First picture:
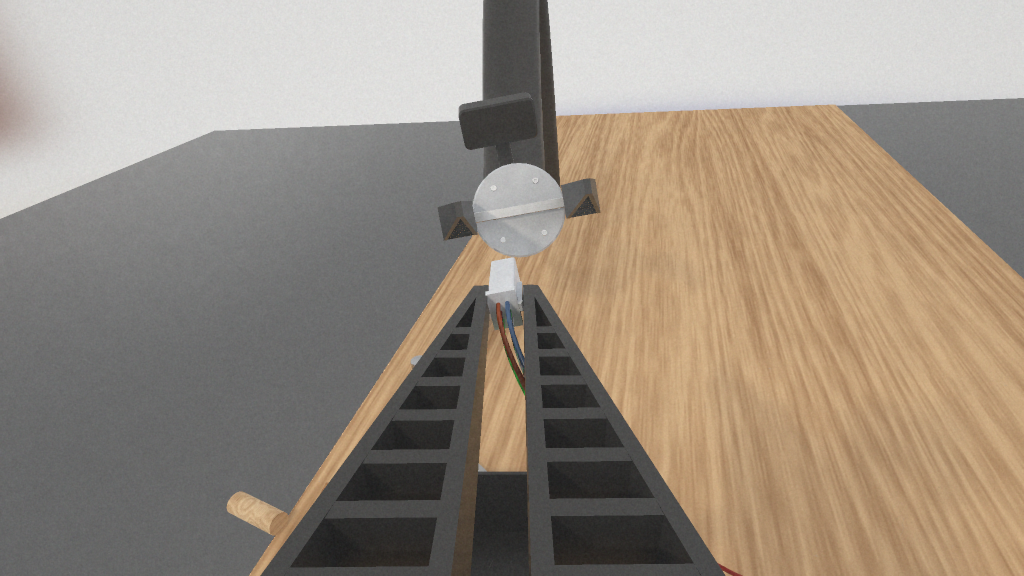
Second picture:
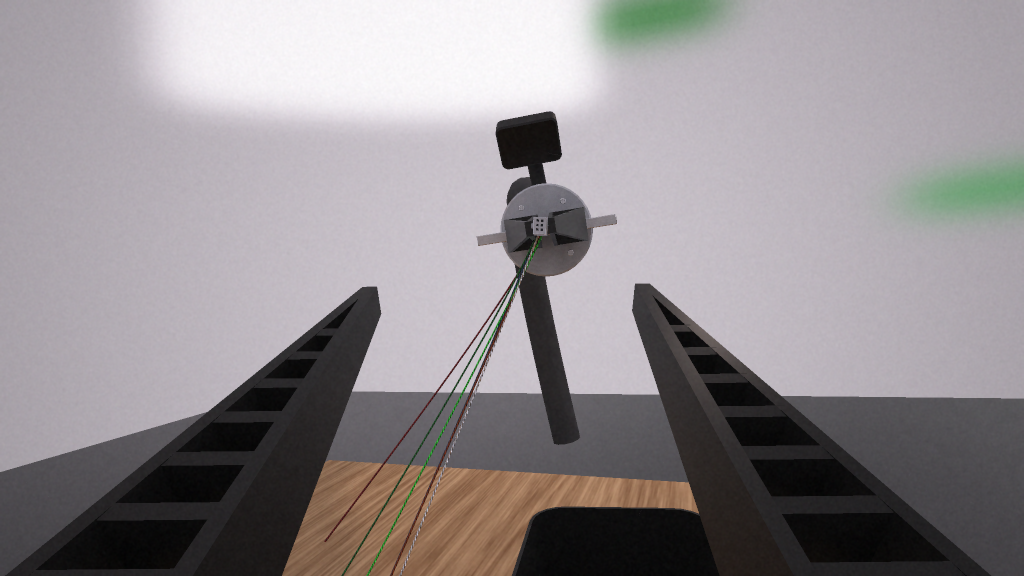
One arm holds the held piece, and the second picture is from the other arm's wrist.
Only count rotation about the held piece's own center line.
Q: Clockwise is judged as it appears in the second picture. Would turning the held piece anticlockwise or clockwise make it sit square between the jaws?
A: Anticlockwise

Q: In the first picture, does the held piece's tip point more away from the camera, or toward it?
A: Away

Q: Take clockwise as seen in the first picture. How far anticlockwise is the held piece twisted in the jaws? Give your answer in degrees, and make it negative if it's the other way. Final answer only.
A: +11

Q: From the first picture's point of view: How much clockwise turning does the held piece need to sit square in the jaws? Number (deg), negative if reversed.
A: +11

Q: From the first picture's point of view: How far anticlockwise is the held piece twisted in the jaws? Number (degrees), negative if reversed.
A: +11
